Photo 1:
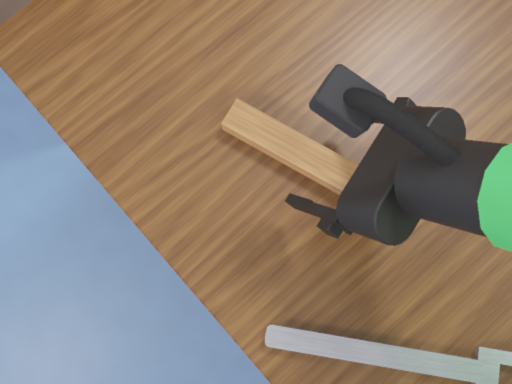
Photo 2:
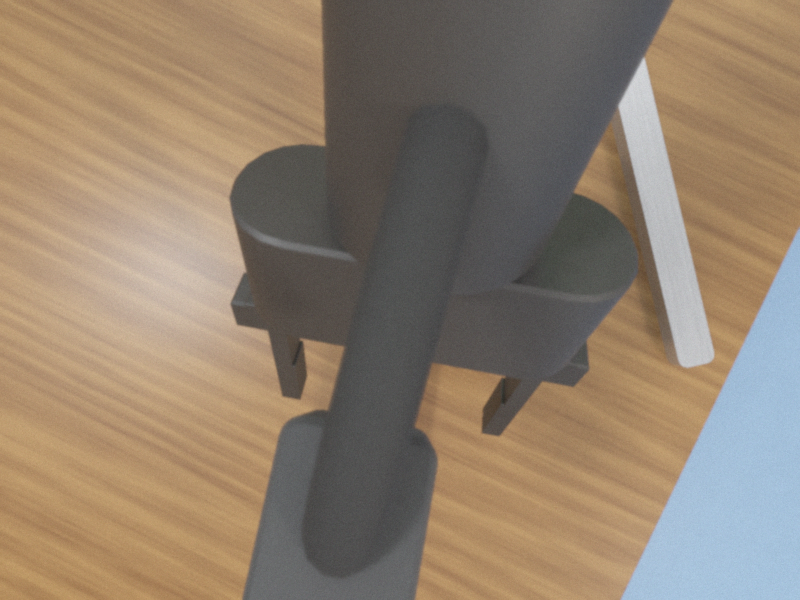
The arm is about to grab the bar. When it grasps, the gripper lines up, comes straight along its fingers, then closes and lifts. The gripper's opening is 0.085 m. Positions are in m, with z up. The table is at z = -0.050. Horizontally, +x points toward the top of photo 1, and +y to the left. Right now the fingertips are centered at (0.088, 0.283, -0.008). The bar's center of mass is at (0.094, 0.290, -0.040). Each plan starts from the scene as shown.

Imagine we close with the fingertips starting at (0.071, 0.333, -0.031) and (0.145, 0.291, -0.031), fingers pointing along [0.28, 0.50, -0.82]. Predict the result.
It's held firmly, and lifts cleanly.

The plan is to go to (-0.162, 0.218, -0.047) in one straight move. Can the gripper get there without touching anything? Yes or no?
No

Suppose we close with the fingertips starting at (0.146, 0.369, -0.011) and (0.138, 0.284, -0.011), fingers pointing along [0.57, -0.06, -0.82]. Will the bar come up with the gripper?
No.

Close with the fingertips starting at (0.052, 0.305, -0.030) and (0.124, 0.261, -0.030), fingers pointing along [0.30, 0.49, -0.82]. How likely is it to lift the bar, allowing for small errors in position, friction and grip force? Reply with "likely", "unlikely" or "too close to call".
likely

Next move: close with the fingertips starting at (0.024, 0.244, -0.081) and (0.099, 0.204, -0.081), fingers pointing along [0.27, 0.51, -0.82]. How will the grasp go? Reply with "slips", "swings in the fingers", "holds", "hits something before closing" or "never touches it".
hits something before closing

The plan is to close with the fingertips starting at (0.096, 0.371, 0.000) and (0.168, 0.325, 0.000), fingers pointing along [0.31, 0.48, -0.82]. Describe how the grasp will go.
The fingers miss it, and close on air.

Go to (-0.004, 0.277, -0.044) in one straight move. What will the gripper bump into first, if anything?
The bar
